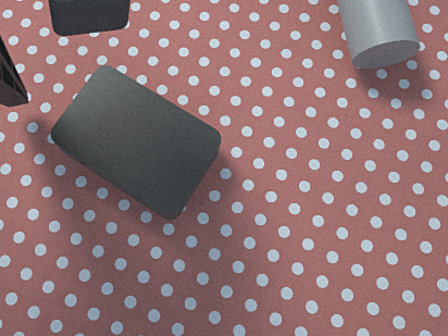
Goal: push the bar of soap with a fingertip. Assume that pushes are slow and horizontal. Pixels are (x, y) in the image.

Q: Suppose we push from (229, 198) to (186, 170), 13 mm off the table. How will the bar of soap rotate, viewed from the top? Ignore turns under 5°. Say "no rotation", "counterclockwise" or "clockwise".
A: no rotation
